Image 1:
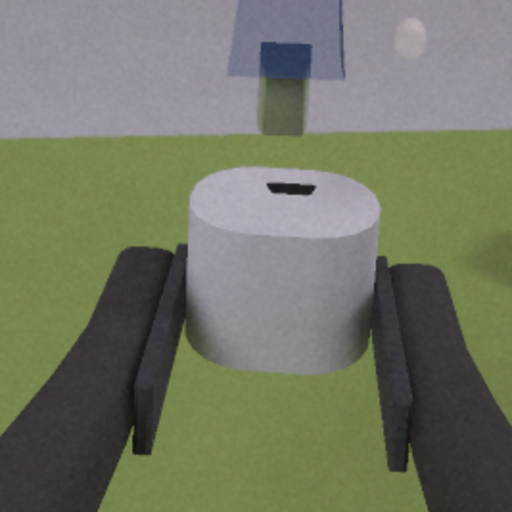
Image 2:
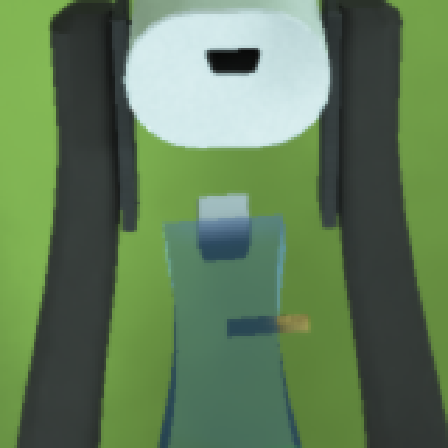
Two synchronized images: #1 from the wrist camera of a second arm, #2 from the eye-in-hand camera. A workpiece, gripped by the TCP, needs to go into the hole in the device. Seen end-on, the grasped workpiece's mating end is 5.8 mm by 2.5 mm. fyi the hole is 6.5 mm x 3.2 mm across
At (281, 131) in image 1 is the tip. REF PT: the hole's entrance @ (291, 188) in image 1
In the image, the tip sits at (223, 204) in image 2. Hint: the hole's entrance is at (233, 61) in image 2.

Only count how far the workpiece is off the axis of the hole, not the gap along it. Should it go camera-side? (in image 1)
No.
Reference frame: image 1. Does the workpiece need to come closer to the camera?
No.
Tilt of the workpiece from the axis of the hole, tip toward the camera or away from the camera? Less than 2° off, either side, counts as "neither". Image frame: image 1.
neither
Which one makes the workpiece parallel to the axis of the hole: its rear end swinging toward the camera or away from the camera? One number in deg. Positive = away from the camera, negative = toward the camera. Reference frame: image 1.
0
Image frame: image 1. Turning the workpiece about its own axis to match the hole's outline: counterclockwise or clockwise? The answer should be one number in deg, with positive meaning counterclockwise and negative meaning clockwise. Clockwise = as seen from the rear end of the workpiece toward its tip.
-3
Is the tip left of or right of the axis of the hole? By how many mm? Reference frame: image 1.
Left, 1.5 mm
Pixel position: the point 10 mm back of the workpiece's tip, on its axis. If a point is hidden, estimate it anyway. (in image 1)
(286, 47)
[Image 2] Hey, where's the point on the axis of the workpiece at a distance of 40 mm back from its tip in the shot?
(229, 421)
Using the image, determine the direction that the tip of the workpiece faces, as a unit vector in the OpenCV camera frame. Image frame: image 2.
[-0.01, -0.48, 0.88]
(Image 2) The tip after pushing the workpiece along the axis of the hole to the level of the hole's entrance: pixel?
(222, 153)
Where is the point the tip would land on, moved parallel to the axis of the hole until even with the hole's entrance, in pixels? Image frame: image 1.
(275, 235)
